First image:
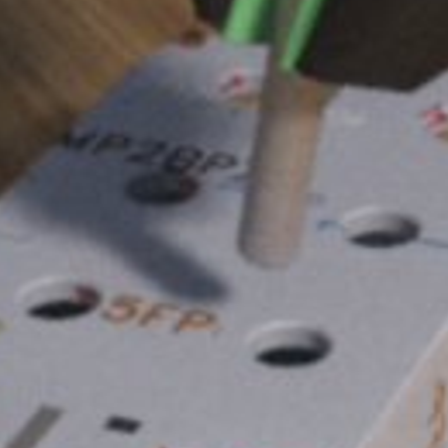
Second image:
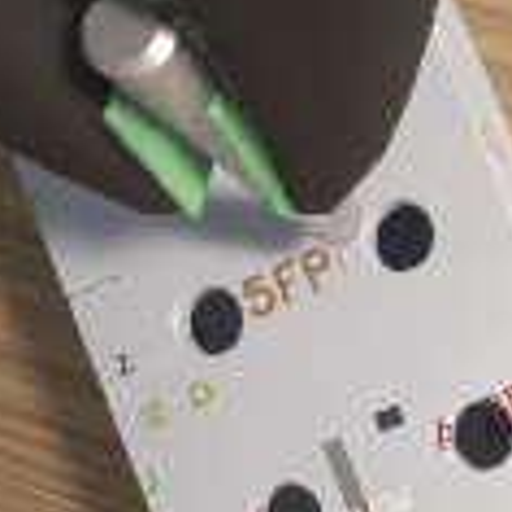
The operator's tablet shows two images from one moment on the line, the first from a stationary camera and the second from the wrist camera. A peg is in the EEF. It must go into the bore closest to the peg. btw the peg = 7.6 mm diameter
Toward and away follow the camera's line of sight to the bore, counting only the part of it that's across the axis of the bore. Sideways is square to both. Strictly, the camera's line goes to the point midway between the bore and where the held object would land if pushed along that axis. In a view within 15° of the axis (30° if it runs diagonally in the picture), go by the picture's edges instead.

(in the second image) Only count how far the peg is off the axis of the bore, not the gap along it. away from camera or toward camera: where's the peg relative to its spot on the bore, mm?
away from camera, 3.7 mm
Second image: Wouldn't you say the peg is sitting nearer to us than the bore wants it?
No
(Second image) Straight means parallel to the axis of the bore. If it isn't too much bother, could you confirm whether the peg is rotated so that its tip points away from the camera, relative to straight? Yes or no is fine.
Yes
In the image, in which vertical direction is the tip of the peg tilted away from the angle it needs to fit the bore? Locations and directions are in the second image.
Down
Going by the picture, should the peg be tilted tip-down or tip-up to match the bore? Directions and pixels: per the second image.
tip-up
